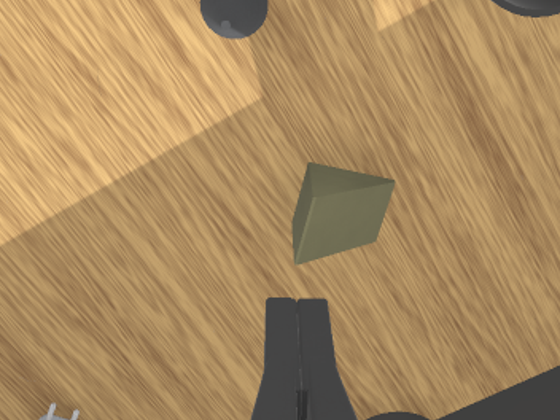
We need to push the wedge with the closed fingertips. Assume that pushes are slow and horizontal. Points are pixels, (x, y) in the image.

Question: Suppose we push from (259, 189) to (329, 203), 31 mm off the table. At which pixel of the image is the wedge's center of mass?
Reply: (332, 211)

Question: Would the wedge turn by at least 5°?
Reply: Yes.
